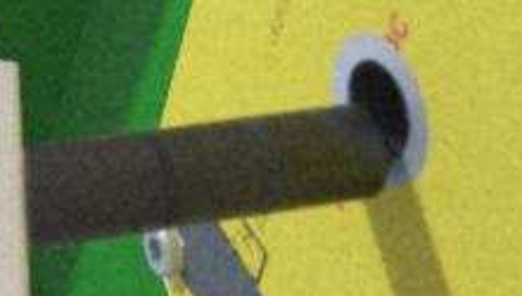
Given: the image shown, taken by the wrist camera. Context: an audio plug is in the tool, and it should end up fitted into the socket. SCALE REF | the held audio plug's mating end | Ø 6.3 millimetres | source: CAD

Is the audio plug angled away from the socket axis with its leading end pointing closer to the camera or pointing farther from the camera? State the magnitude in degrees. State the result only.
Farther, 2°
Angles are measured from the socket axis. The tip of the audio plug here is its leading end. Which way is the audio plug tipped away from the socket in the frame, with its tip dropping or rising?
dropping
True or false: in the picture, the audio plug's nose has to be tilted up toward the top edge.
True
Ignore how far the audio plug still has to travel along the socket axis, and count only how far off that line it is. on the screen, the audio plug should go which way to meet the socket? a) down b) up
b
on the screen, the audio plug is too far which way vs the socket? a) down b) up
a
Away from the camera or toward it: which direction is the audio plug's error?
Away from the camera.
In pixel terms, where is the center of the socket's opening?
[378, 109]
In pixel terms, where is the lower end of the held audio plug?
[370, 149]
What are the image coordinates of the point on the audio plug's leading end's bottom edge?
[378, 182]
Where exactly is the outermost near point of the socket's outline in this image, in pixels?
[407, 103]
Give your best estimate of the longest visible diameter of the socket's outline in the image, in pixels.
105 px
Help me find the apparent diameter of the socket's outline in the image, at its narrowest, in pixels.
58 px
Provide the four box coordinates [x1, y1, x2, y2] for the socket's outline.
[347, 59, 410, 160]
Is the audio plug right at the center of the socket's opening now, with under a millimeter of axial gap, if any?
Yes
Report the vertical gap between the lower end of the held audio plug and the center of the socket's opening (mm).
0.2 mm
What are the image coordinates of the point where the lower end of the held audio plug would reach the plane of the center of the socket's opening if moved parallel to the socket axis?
[373, 148]
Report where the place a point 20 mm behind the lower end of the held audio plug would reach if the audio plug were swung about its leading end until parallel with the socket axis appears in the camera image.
[103, 197]
